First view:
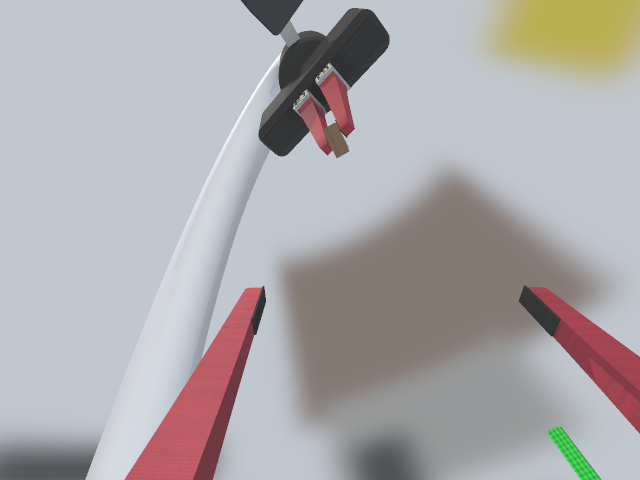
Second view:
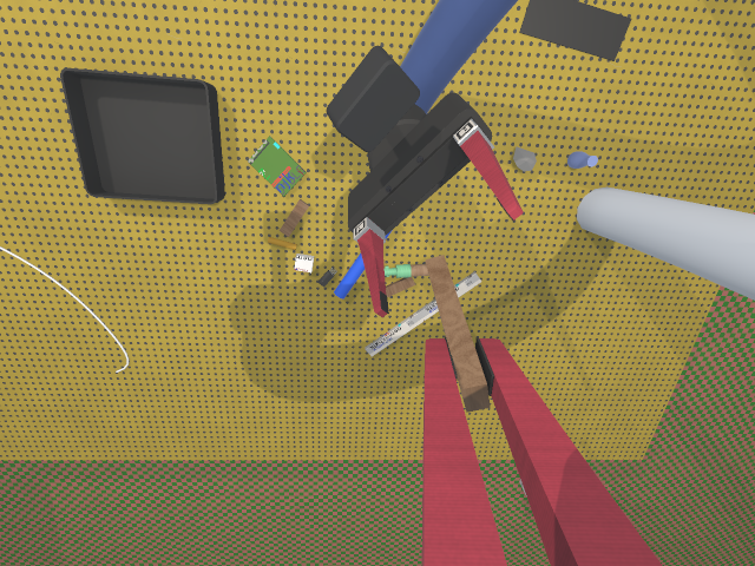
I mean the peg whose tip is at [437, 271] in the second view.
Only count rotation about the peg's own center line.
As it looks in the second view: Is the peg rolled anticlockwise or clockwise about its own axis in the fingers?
anticlockwise
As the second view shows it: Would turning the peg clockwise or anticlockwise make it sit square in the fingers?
clockwise
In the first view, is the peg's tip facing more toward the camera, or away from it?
toward
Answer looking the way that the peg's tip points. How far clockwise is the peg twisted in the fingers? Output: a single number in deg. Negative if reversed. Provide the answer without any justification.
-15
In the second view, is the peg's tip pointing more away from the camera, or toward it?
away
